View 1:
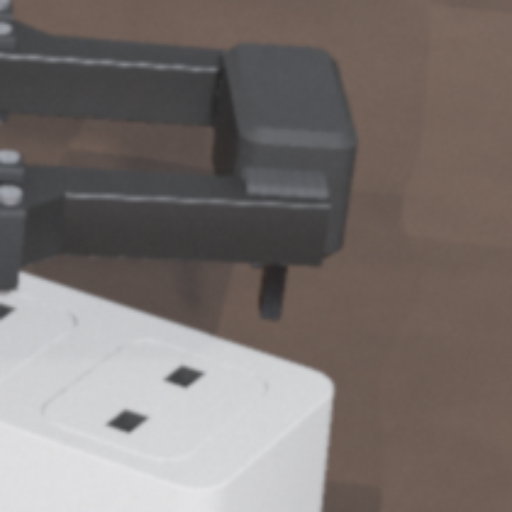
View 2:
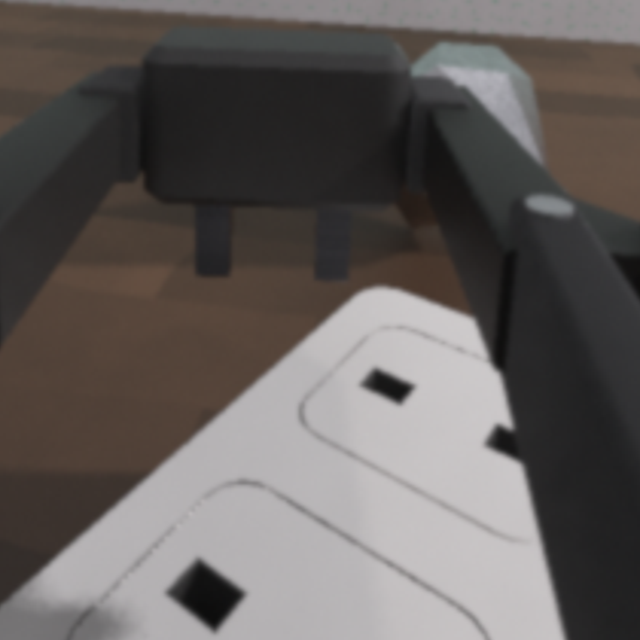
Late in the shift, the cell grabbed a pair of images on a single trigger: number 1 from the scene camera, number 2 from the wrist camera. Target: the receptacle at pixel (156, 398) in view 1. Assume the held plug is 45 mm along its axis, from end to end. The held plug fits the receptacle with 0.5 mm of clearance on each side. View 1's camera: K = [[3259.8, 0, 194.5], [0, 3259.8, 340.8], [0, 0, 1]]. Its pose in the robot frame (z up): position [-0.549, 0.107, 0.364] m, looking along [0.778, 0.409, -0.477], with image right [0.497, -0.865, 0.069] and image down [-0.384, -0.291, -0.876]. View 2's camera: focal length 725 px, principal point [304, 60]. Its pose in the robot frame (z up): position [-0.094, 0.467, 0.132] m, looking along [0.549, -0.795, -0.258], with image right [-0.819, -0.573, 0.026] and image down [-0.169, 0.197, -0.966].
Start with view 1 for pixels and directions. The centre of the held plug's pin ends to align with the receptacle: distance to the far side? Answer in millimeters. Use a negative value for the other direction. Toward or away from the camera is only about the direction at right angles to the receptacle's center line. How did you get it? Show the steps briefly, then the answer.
View 1: tip at [263, 287], receptacle at [156, 398]
View 2: tip at [272, 275], receptacle at [447, 414]
Let g be the gap along the axis, d the offset away from view 1's camera, and s the offset to the right in view 1
s ≈ 19.7 mm
In view 1 it looks 24.1 mm out along the axis: 0.87 g + 0.49 d - 0.01 s = 24.1
In view 2 it looks -34.2 mm across the axis (right is positive): -0.99 d - 0.12 s = -34.2
Solving: g = 9.8 mm, d = 32.2 mm
Answer: -32.2
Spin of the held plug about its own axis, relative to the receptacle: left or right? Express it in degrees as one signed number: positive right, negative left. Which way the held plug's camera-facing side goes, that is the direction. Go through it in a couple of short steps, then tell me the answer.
Across its tip, its midline runs from [254, 287] to [273, 288]
Matched to the receptacle, that would run from [255, 284] to [272, 290]
So it's rolled about 34° right
Answer: 34
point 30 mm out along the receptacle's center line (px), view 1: [166, 262]
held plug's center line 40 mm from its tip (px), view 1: [287, 109]
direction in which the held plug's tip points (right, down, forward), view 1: [-0.11, 0.87, 0.48]
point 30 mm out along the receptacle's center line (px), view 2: [463, 245]
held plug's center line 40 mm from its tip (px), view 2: [278, 67]
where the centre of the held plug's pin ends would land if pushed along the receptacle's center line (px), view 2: [271, 320]
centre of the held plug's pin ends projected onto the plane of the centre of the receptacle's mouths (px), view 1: [260, 329]
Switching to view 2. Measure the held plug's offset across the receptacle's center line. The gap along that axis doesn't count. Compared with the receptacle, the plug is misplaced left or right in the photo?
Left
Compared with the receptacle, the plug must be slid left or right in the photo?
Right
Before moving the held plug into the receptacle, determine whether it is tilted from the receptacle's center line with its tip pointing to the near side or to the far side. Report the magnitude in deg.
near side, 2 deg
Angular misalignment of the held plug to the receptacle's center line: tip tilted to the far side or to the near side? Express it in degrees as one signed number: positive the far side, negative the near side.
-2
